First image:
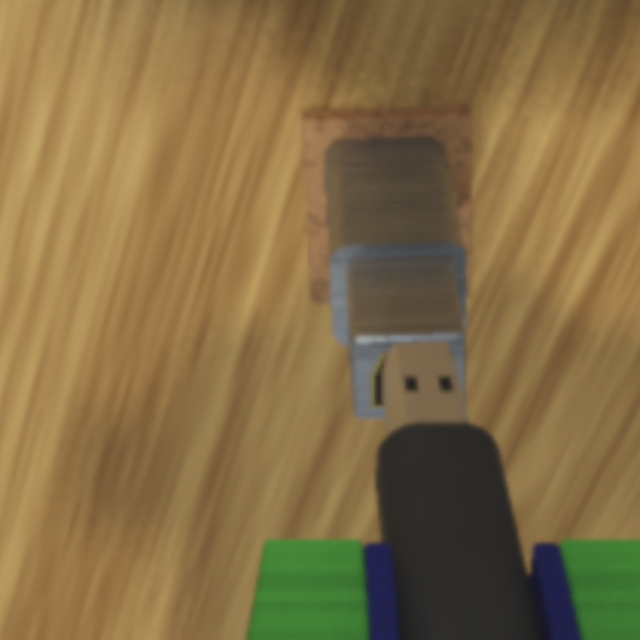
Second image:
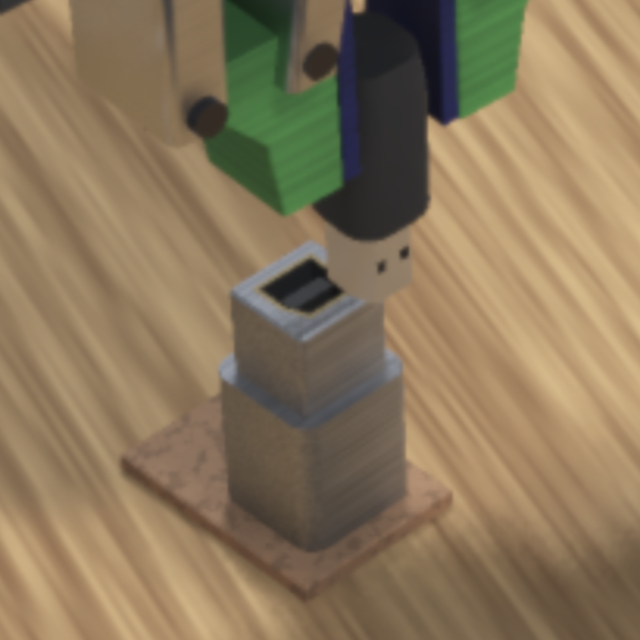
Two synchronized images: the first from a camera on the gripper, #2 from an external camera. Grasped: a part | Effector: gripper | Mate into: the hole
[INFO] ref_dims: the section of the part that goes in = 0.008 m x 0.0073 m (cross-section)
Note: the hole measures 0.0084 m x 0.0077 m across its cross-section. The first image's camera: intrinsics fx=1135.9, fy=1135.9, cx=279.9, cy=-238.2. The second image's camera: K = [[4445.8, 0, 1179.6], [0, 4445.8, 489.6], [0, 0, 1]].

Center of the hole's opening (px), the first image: (409, 379)
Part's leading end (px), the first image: (419, 366)
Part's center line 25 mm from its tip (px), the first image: (458, 597)
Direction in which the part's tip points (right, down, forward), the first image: [-0.02, -0.31, 0.95]
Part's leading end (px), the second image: (373, 279)
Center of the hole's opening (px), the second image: (306, 288)
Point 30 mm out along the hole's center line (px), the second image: (294, 95)
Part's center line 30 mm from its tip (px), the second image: (365, 88)
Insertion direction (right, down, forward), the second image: [-0.09, 0.72, 0.69]
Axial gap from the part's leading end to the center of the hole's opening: 9 mm
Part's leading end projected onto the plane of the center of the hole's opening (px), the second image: (376, 338)
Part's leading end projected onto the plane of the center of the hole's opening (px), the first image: (410, 298)

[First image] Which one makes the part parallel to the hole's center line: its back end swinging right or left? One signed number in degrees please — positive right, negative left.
-1

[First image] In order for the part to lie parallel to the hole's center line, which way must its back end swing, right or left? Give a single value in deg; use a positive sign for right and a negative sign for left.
-1

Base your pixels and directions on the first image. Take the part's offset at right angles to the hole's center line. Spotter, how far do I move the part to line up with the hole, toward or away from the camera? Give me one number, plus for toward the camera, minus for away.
-12 mm

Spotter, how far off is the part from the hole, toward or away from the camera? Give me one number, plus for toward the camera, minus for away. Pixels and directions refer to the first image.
+12 mm

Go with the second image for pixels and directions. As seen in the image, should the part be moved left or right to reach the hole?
Left

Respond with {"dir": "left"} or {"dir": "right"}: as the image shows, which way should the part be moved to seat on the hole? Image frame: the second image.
{"dir": "left"}
